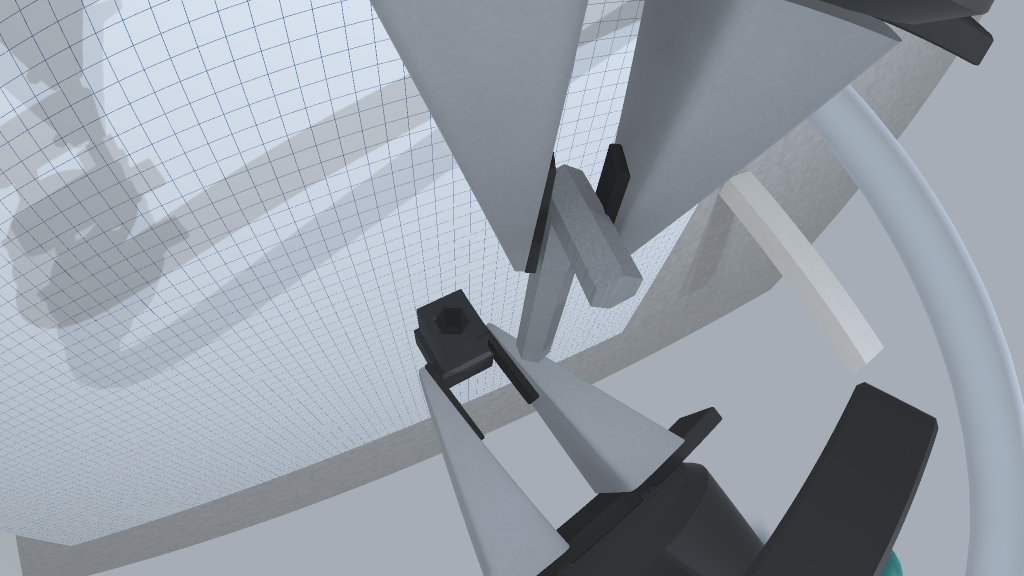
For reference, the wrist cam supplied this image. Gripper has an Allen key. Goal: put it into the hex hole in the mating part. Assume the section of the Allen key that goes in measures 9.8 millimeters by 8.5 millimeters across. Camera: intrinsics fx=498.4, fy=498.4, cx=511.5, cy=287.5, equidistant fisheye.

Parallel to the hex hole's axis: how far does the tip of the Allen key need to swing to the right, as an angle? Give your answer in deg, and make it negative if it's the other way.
0
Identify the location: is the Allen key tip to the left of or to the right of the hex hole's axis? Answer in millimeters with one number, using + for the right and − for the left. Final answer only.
23.8
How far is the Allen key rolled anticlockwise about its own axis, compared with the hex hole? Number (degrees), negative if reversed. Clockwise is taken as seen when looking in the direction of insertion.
-14
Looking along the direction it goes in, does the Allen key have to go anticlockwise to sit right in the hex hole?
Yes
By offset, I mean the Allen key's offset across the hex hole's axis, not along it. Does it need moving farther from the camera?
Yes.
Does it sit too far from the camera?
No.
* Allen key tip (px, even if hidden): (532, 349)
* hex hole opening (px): (452, 319)
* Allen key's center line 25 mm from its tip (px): (544, 302)
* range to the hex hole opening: 14.5 cm
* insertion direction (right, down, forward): [-0.08, 0.56, 0.83]
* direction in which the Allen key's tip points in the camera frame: [-0.08, 0.56, 0.83]
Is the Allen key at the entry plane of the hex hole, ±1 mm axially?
yes
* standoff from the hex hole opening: 0.2 mm
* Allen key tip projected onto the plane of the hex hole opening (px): (532, 349)
